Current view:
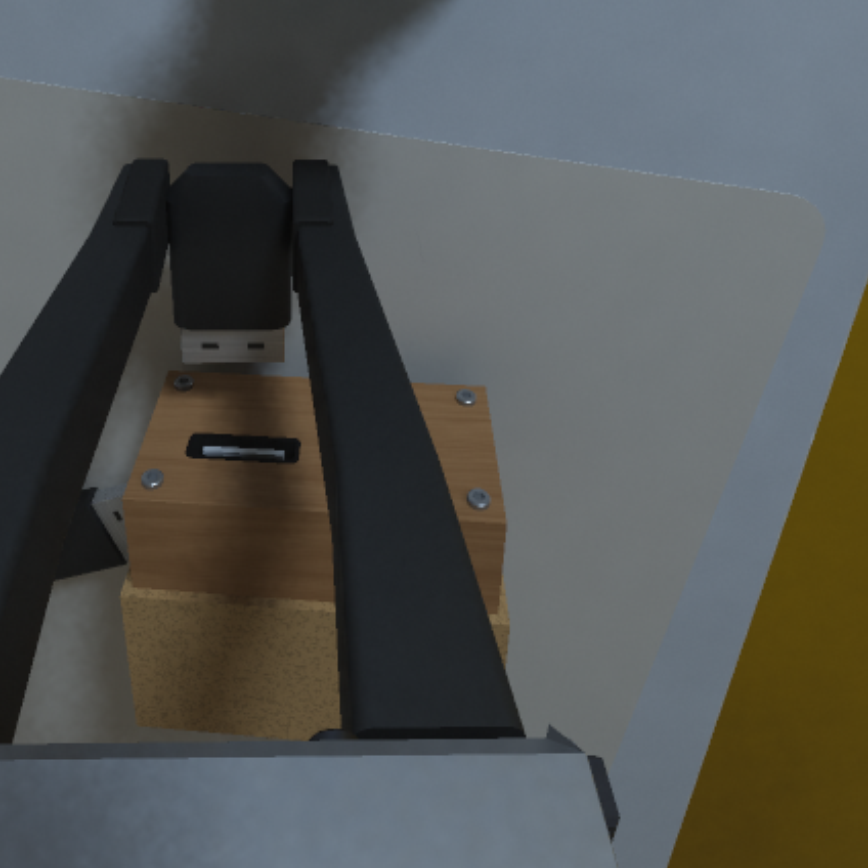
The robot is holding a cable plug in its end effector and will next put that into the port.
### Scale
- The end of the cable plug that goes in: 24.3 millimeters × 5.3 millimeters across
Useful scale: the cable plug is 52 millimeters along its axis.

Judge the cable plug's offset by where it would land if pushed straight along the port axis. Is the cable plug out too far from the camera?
Yes

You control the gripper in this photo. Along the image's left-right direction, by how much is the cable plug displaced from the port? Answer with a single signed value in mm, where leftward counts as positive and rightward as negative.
+1 mm

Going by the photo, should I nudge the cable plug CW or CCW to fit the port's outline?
Nudge it 6° CW.

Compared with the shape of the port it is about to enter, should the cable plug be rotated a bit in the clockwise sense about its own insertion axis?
Yes

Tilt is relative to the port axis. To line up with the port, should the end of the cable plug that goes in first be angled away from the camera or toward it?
toward

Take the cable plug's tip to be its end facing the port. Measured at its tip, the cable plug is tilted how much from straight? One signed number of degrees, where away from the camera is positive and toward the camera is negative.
+4°
